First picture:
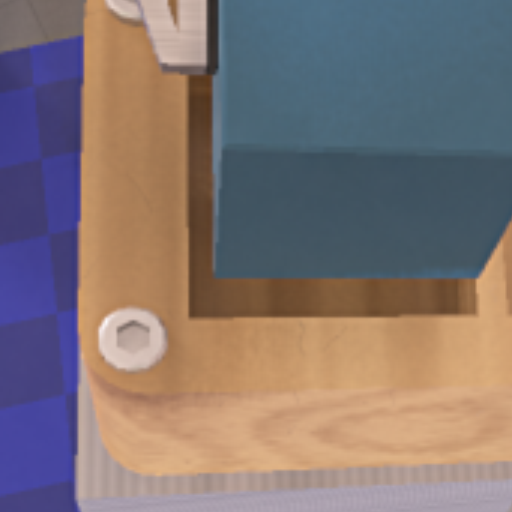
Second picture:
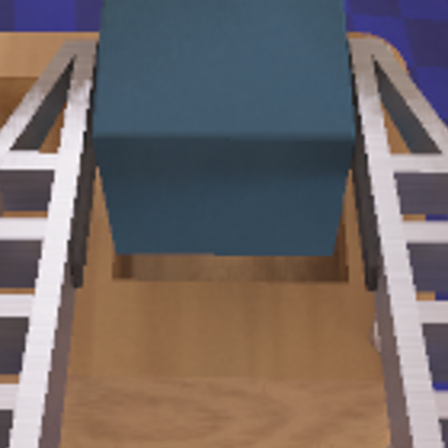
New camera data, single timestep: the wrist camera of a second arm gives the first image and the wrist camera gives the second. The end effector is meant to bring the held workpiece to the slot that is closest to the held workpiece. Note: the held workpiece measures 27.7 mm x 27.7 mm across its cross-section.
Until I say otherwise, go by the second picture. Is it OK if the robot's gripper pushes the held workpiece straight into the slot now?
Yes. It's lined up and straight, so push it straight in.
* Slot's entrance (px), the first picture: (332, 185)
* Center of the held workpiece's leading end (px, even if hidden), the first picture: (344, 160)
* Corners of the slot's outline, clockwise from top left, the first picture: (187, 55), (460, 67), (478, 315), (188, 318)
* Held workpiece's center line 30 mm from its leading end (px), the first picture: (378, 22)
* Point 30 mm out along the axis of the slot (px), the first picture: (362, 58)
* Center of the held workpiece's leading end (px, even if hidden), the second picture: (222, 158)
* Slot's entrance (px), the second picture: (228, 173)
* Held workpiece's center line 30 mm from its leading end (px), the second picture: (222, 37)
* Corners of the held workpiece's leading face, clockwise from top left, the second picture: (128, 73), (316, 73), (328, 254), (119, 252)
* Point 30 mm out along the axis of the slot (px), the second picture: (229, 59)
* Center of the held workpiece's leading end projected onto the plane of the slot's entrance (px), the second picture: (222, 177)
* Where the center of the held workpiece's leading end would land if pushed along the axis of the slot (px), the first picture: (339, 181)
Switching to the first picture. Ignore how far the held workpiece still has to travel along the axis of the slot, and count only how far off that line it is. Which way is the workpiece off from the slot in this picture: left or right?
right
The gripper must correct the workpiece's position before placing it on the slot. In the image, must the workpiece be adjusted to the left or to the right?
To the left
